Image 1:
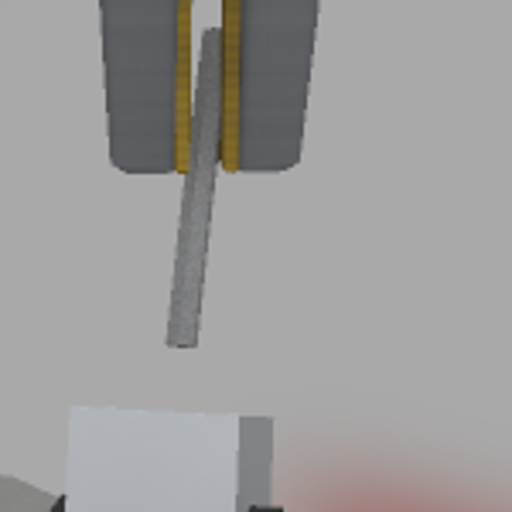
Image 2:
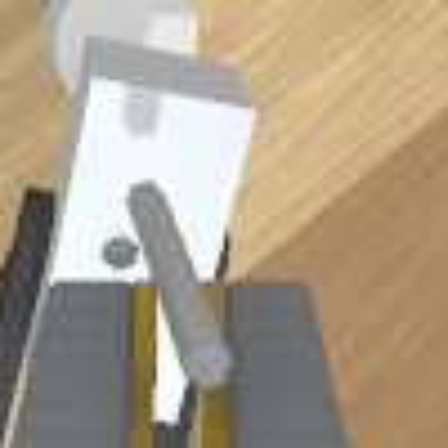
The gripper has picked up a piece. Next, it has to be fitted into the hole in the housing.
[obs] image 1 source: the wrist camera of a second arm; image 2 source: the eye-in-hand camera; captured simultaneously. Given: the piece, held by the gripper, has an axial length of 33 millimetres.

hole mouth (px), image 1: x=165, y=411
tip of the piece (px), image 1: x=181, y=347
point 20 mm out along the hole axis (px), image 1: x=176, y=205
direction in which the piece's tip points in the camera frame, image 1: [-0.09, 0.98, -0.19]
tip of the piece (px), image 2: x=144, y=197
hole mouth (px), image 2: x=120, y=252
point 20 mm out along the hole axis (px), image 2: x=134, y=347
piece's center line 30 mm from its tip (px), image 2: x=201, y=349
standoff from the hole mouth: 6.6 mm
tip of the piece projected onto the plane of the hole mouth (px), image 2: x=139, y=172
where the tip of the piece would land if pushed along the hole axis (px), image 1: x=178, y=412

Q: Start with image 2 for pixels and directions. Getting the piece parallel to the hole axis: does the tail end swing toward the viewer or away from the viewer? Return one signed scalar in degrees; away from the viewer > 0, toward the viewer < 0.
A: -1

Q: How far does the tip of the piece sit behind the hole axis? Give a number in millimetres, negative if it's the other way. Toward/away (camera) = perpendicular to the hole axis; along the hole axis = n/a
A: -7.4

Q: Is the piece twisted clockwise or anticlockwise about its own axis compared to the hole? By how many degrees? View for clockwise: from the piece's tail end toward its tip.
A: Hard to tell from this view: probably between 34 degrees clockwise and 3 degrees clockwise. A closer look or another angle would help.

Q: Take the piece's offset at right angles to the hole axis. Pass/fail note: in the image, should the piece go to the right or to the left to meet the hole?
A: To the left

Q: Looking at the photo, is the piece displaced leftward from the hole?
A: No

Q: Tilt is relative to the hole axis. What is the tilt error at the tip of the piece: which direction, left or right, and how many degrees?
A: Left, 3°

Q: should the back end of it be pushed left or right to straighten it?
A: left
